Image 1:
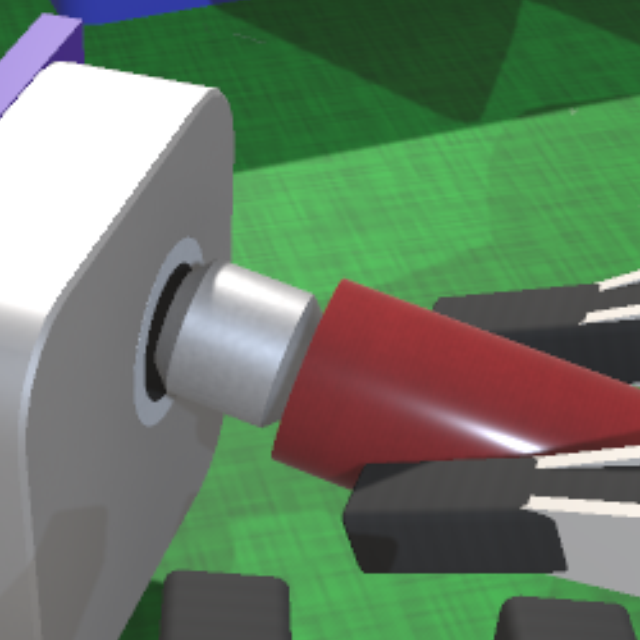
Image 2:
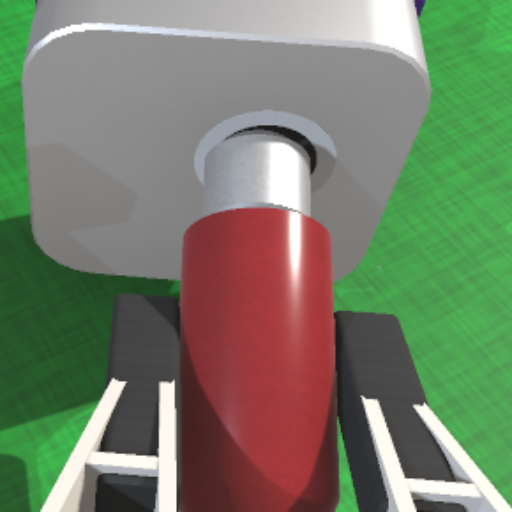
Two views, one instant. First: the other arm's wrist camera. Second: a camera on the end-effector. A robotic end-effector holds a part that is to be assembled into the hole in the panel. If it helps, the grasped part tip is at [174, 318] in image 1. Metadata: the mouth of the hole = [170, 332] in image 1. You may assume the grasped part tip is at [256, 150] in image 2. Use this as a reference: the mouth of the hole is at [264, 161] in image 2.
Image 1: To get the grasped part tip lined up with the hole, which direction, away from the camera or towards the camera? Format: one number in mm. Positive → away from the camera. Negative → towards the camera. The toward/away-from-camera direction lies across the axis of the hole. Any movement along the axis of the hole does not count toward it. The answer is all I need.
3.3
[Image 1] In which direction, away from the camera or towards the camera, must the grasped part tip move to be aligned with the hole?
Away
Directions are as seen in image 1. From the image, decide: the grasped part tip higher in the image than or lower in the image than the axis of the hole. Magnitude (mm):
Higher, 1.5 mm
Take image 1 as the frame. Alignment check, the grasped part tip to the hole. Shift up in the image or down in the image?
Down
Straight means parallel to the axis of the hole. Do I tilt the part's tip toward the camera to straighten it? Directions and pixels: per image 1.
No.
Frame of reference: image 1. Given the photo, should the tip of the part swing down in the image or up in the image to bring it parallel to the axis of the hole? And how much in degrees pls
Down, 8°
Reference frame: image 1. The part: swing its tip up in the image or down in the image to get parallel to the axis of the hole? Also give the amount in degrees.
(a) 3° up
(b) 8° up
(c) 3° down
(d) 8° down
d
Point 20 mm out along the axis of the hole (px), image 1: [364, 377]
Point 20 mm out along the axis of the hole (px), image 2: [267, 279]
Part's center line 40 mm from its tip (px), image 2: [254, 444]
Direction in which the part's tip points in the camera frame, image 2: [0.09, -0.90, 0.43]
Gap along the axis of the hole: 1.1 mm
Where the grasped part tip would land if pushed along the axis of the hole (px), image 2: [256, 144]
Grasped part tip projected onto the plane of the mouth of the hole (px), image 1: [164, 315]
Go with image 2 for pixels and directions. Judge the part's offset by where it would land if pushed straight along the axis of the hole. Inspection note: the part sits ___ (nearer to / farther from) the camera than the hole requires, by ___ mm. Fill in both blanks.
Nearer to, 3.4 mm
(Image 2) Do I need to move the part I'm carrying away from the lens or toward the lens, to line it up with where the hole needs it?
I need to move it away from the lens.
